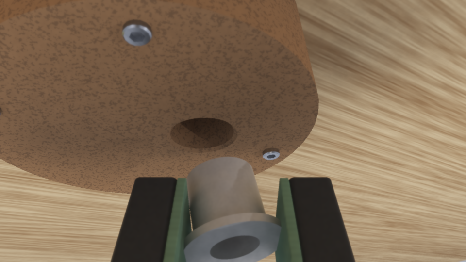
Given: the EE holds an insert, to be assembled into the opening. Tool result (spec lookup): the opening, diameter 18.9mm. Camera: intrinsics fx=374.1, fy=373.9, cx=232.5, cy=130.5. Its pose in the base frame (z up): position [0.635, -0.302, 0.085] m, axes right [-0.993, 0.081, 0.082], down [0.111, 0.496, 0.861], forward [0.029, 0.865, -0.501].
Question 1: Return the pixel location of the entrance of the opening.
[202, 136]

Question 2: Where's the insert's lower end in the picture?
[219, 178]

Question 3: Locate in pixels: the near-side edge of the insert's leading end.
[218, 157]

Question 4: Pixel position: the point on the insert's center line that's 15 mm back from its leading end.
[230, 228]

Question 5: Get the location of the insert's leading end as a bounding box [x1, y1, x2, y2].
[185, 157, 252, 196]

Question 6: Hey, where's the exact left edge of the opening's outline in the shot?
[170, 138]

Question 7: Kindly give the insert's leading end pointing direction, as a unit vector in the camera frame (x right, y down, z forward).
[-0.20, -0.74, 0.65]

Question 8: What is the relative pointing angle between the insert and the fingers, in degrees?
17°

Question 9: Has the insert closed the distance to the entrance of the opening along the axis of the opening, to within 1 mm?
No

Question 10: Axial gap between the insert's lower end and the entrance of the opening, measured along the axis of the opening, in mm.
15.1 mm

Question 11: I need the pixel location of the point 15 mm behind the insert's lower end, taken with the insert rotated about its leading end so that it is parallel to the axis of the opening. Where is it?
[223, 233]

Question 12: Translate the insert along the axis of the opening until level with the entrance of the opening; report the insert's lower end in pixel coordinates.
[216, 129]

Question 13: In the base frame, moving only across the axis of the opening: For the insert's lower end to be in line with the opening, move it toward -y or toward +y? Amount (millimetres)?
+y, 3.1 mm

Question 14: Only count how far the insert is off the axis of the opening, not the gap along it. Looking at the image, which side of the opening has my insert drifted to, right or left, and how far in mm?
Right, 4.2 mm

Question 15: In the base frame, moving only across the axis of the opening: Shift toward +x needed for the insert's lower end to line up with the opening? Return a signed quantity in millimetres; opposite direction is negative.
4.6

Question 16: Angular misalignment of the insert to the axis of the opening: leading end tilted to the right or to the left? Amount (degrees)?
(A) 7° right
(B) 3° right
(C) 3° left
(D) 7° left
D

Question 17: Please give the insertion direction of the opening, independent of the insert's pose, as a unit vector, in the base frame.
[0.00, 0.00, -1.00]

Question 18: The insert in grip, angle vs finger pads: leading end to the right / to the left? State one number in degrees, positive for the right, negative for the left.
-12

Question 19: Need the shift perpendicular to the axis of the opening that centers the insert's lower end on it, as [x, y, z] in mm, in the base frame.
[4.6, 3.1, 0.0]

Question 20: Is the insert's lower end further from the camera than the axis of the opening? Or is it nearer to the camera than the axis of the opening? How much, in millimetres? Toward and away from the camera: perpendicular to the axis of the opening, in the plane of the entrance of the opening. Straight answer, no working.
Nearer, 3.6 mm

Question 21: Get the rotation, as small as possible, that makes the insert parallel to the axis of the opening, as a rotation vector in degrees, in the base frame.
[-10, 8, 0]

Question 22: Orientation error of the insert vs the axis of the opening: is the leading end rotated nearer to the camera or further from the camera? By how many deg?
Further, 11°

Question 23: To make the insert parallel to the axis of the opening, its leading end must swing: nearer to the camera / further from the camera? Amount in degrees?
Nearer, 11°
